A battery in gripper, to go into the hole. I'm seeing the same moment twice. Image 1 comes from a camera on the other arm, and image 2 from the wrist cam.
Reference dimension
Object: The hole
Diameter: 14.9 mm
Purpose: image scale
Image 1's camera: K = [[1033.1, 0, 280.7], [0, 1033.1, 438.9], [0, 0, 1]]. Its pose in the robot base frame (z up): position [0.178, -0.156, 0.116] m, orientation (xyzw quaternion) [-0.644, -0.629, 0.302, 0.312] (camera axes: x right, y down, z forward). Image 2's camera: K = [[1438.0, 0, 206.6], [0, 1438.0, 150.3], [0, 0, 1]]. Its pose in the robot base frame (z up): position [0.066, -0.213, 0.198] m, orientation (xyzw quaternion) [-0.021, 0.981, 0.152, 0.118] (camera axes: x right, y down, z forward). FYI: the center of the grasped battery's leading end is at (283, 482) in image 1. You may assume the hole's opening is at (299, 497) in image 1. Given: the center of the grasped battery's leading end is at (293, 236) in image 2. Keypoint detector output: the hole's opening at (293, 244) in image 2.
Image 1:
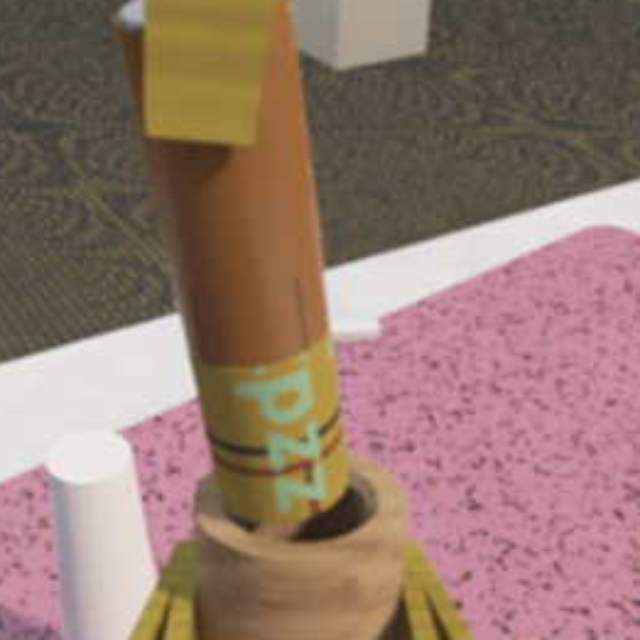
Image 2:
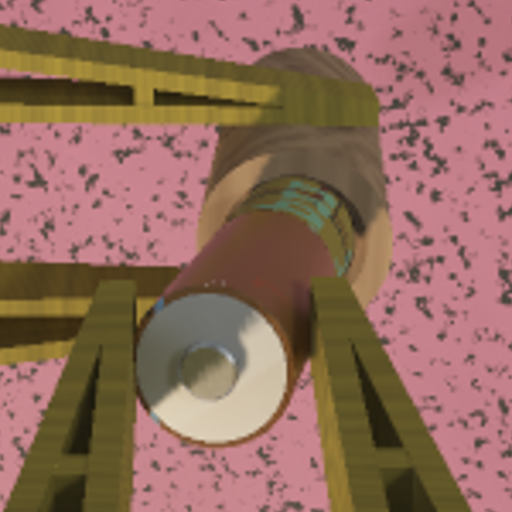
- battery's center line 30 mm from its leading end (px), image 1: (240, 228)
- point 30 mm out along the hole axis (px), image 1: (302, 231)
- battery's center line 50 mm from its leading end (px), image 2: (210, 368)
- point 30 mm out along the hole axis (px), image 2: (287, 354)
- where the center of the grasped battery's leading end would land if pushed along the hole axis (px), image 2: (293, 230)
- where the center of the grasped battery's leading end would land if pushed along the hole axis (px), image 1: (283, 498)
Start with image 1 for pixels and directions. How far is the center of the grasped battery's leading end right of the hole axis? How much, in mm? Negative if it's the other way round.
-2
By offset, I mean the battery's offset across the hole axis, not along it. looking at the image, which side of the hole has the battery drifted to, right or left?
left
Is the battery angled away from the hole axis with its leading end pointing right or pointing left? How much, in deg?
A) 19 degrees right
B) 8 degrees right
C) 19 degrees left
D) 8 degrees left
B
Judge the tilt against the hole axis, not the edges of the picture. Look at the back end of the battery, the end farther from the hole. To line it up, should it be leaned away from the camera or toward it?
Away
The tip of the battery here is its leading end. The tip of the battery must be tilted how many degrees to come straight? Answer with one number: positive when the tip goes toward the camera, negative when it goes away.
+7°
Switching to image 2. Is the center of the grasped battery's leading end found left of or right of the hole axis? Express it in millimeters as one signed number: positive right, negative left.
0
